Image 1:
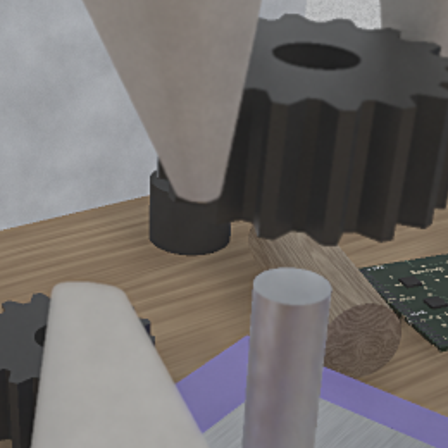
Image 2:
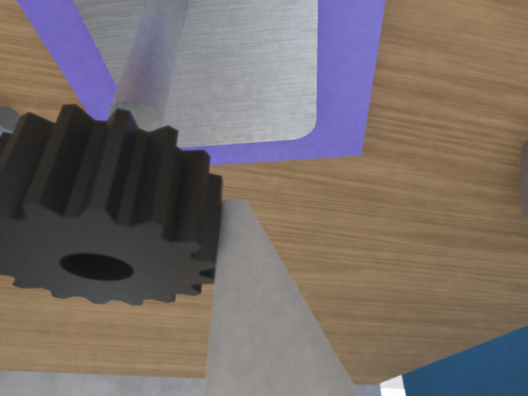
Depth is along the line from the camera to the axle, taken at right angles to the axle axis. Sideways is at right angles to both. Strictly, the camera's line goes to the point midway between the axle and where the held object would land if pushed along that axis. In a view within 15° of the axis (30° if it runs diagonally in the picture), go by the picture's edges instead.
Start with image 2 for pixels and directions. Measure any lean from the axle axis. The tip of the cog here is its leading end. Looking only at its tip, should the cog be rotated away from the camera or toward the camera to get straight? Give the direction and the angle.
Away from the camera, 1.7°
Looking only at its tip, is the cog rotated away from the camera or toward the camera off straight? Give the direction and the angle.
Toward the camera, 1.7°
